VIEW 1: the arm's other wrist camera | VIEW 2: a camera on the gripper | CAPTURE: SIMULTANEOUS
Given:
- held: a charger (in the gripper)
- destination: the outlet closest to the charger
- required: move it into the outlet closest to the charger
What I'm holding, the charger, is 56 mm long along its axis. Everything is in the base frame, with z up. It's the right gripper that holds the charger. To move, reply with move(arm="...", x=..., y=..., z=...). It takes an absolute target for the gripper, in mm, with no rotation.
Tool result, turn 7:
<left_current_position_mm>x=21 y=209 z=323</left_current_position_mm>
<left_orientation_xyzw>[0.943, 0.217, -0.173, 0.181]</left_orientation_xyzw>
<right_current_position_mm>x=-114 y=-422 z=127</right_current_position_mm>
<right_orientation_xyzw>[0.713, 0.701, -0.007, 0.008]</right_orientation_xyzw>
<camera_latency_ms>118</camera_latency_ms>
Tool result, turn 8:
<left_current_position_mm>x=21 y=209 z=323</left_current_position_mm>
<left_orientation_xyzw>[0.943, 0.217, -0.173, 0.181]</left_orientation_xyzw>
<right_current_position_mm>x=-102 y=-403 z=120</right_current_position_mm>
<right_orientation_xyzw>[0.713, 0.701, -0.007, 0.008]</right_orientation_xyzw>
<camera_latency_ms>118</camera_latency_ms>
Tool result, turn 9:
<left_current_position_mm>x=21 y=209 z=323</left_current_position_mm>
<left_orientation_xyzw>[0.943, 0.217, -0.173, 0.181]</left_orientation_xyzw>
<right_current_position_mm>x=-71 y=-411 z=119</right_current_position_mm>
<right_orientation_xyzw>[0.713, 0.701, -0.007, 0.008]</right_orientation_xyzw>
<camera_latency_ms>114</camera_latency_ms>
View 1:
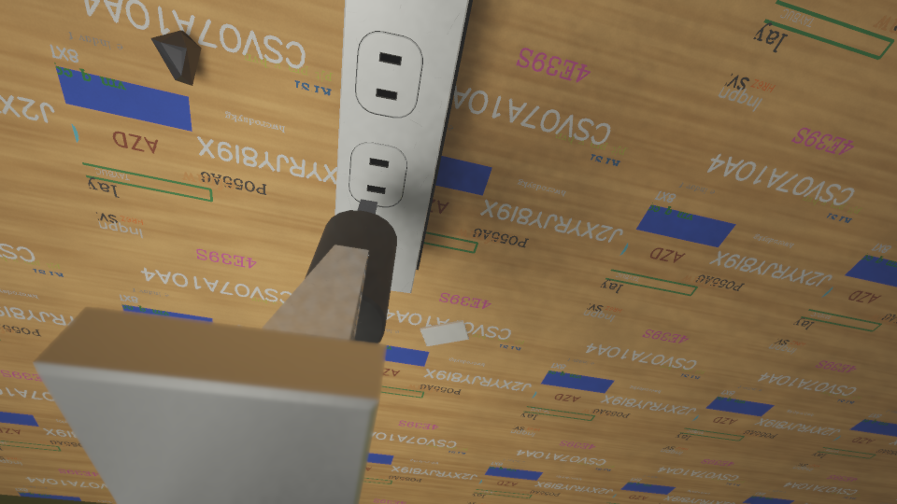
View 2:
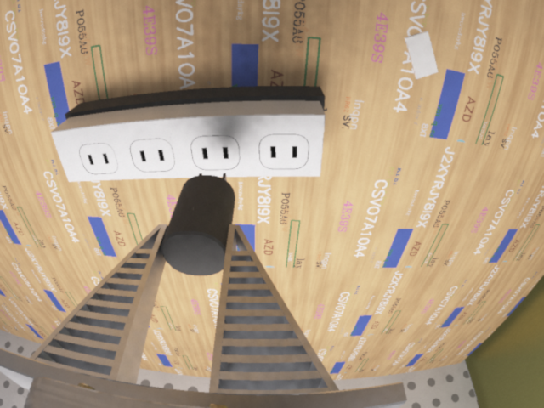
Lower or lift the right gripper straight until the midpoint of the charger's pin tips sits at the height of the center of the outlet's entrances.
move(arm="right", x=-71, y=-411, z=92)

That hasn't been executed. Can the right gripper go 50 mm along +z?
move(arm="right", x=-71, y=-411, z=169)

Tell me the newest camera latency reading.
114 ms

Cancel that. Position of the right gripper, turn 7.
x=-114 y=-422 z=127
